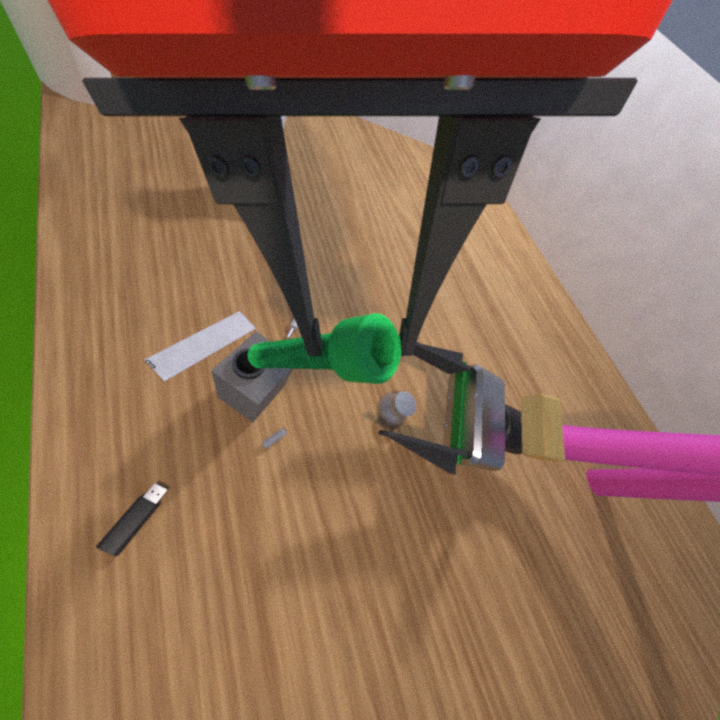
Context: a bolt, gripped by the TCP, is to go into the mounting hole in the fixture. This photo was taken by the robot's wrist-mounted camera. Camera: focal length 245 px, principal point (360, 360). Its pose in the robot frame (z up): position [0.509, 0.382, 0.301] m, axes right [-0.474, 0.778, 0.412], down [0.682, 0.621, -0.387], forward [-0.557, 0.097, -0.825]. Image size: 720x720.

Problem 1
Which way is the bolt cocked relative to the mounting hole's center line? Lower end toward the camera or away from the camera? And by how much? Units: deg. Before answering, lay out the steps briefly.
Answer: Lower end at (260, 355)
50 mm back along its center line: (294, 353)
If it were straight, that would be at (266, 322)
The difference has a component of 21.3 px toward the camera
At about 1.41 px/mm, that's 21.3 / 1.41 = 15.1 mm
Its top leans asin(15.1 / 50) = 18° that way, so its lower end points away from the camera
Answer: Away, 18°
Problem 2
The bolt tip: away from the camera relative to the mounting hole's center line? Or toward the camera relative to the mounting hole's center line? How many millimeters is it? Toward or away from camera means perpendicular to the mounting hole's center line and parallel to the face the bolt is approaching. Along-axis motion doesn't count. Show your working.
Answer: Lower end at (260, 355), mounting hole at (249, 362)
Gap along the axis ≈ 21.1 mm
Pushed straight in, it lands at (258, 365)
Its miss has a component of 2.2 px toward the camera
Scale that way ≈ 1.1 px/mm
Offset = 2.2 / 1.1 = 2.0 mm
Answer: Toward, 2.0 mm
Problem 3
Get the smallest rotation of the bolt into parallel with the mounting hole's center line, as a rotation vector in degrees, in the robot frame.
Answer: [29, -2, 0]
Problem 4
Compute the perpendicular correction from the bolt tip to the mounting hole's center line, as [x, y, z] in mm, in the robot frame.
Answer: [2.4, -7.2, 0.0]
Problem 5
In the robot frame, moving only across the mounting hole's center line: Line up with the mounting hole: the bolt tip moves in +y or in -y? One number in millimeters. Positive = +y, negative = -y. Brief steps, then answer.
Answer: Move right ≈ -7.3 mm, along [-0.56, 0.83, 0.00]
Move away from the camera ≈ 2.0 mm, along [-0.83, -0.56, 0.00]
y: -7.3 × 0.83 + 2.0 × -0.56 = -7.2 mm
Answer: -7.2
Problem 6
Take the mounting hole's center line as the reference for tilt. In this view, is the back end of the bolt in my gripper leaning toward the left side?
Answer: No
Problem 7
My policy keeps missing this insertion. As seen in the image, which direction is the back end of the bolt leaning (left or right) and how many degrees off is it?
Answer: Right, 23 degrees
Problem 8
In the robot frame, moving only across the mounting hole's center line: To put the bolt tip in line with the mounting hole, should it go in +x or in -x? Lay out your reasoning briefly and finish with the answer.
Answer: Move right ≈ -7.3 mm, along [-0.56, 0.83, 0.00]
Move away from the camera ≈ 2.0 mm, along [-0.83, -0.56, 0.00]
x: -7.3 × -0.56 + 2.0 × -0.83 = 2.4 mm
Answer: +x
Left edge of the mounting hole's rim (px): (235, 360)
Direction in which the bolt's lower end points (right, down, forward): [-0.72, 0.01, 0.69]
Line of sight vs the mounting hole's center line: 22°
